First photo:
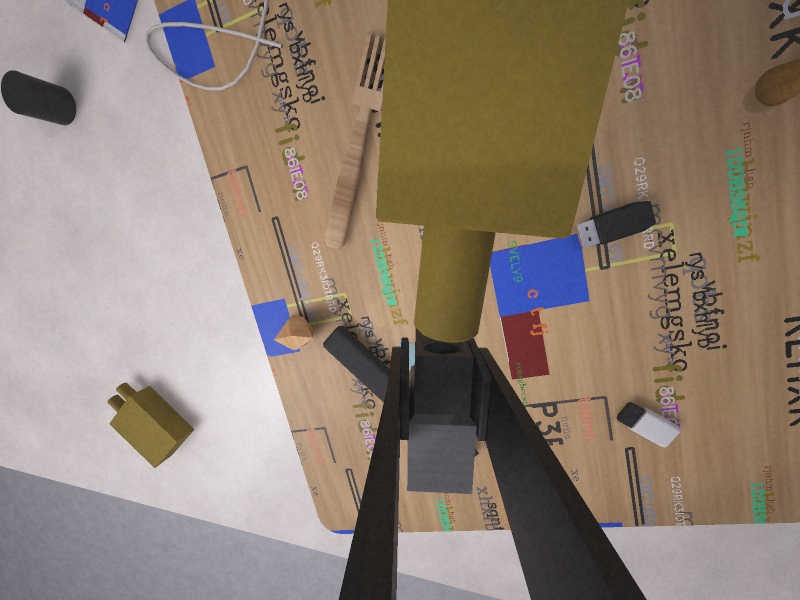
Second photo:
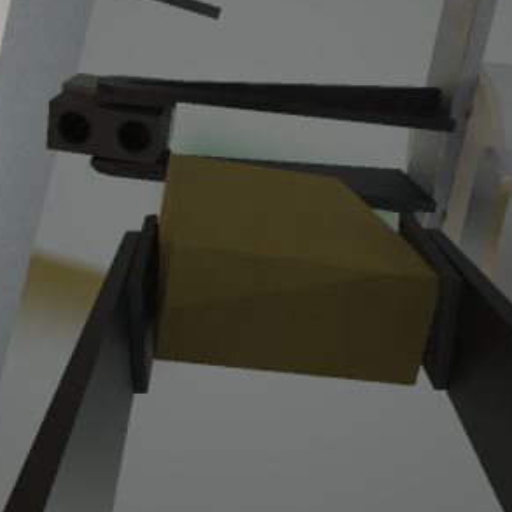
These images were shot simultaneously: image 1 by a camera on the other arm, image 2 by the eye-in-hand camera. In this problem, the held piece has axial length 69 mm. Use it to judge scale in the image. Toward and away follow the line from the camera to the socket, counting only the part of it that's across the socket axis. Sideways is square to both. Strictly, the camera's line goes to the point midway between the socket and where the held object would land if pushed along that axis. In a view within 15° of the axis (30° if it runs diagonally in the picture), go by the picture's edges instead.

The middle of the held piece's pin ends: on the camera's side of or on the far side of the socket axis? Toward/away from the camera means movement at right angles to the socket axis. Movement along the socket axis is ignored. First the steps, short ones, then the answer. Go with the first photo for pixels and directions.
The first photo: tip at (443, 308), socket at (439, 334)
The second photo: tip at (240, 183), socket at (103, 133)
Let g be the gap along the axis, d the offset away from the first photo's camera, and s the offset to the right in the first photo
s ≈ 0.5 mm
In the first photo it looks 4.3 mm out along the axis: 0.94 g + 0.33 d = 4.3
In the second photo it looks 34.9 mm across the axis (right is positive): -0.88 d - 0.47 s = 34.9
Solving: g = 18.6 mm, d = -39.9 mm
Answer: Camera's side

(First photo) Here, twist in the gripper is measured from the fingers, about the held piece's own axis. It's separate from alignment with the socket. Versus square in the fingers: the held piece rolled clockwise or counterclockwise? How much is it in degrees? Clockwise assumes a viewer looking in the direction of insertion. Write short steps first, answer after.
Across its tip, its midline runs from (417, 305) to (469, 311)
Square in the fingers, that would run from (417, 307) to (468, 309)
So it's rolled about 11° clockwise
Answer: Clockwise, 11°

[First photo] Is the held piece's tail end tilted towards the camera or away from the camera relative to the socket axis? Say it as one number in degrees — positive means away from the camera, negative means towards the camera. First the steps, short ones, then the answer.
If it were straight, the held piece would be seen about 75° from end-on
It's seen about 70° from end-on
Its tail end leans 75 - 70 = 5° towards the camera, so its tip points away from the camera
Answer: -5

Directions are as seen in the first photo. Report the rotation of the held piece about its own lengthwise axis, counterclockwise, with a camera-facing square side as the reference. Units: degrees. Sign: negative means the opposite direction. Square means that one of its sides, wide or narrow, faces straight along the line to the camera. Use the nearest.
5

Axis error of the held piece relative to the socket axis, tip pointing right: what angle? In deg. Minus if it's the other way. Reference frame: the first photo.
-5

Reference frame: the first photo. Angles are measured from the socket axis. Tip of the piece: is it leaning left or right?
Left.

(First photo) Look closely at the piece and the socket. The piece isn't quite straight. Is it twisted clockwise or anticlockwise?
clockwise

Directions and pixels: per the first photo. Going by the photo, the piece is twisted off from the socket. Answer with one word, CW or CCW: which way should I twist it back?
CCW

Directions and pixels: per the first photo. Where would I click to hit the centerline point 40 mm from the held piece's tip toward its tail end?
(483, 6)

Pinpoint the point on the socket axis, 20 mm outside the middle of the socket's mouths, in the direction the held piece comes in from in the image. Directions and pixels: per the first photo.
(442, 266)

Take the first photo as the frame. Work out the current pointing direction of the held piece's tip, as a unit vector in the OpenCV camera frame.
[-0.08, 0.94, 0.33]

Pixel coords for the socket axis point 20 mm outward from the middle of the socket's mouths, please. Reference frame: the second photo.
(85, 153)

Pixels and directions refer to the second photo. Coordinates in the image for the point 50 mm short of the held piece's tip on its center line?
(275, 263)

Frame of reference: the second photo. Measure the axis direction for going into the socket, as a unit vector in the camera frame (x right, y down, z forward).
[0.01, -0.29, 0.96]

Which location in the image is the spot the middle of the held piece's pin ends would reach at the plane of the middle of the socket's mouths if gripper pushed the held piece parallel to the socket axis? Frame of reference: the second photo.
(239, 162)

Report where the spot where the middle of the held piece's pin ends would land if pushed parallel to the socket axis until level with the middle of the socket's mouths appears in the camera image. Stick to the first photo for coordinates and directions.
(439, 409)

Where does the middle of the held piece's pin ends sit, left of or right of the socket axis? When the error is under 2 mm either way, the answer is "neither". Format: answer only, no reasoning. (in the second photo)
Right
